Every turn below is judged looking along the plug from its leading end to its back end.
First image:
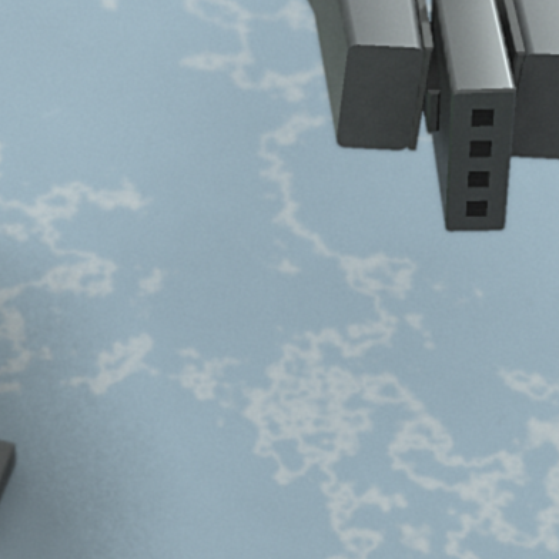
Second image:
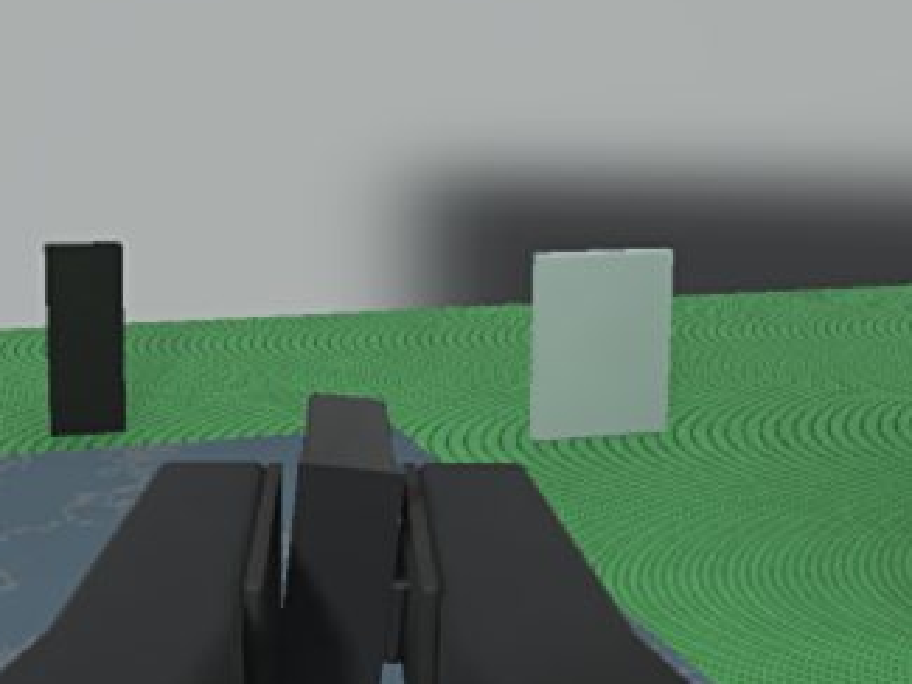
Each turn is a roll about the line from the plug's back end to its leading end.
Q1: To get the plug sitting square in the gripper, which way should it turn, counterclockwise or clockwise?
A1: Clockwise
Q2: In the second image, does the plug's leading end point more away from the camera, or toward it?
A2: Away
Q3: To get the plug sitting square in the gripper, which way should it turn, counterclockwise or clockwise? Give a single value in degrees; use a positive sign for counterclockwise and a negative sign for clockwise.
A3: -6
